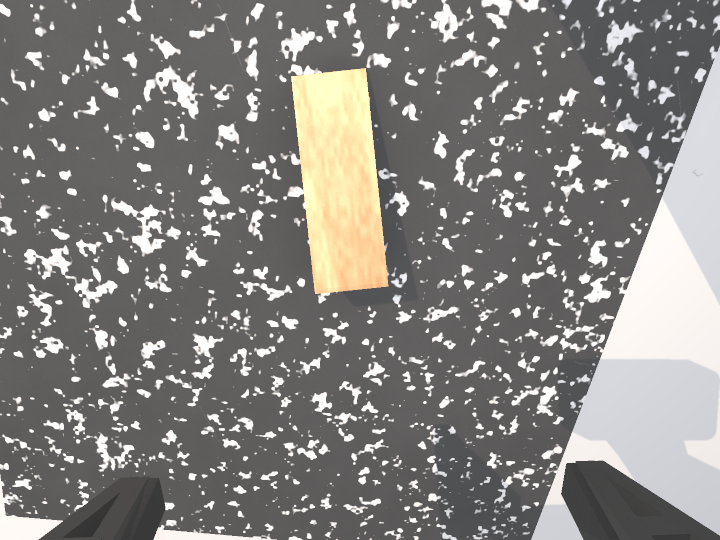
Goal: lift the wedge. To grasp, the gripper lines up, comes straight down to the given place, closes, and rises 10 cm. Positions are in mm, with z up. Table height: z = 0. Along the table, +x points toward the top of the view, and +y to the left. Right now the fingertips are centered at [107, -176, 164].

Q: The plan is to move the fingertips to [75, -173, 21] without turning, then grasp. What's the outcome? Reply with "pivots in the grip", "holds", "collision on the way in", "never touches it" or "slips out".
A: never touches it

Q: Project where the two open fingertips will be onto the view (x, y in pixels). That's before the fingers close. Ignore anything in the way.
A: [266, 306] and [426, 301]
